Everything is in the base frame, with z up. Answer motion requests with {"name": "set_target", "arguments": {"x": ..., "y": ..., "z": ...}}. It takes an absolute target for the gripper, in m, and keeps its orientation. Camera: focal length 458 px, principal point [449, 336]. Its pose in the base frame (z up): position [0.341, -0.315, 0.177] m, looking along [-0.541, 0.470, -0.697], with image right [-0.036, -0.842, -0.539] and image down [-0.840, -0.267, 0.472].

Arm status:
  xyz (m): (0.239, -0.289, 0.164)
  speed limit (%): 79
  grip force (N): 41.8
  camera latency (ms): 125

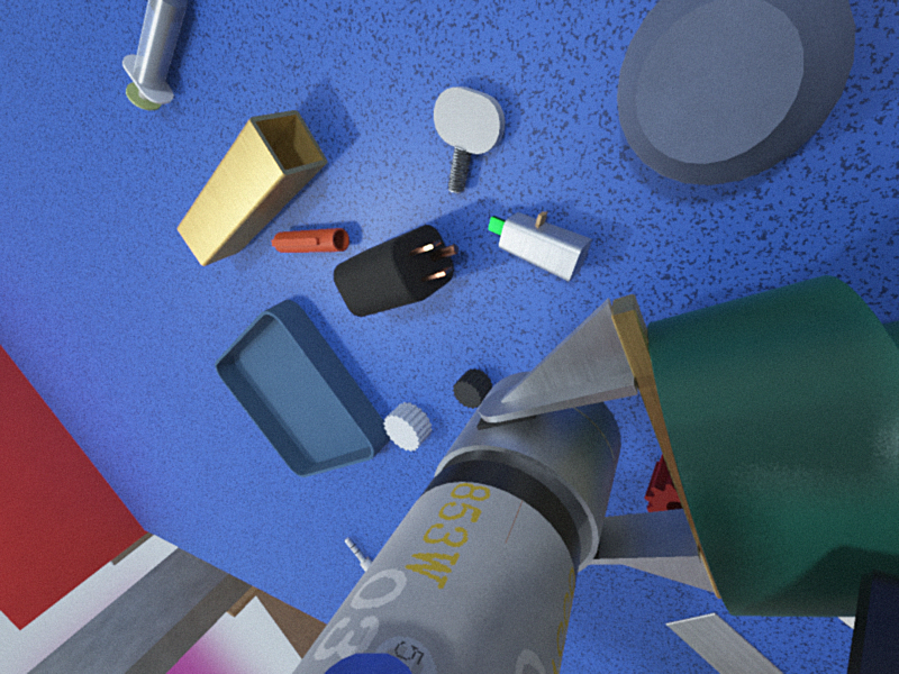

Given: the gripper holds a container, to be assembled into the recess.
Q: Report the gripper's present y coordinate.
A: -0.289 m

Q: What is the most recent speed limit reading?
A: 79%

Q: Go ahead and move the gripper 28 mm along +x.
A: {"name": "set_target", "arguments": {"x": 0.267, "y": -0.289, "z": 0.164}}

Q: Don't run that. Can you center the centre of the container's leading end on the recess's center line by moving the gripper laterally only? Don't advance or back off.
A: {"name": "set_target", "arguments": {"x": 0.232, "y": -0.289, "z": 0.164}}
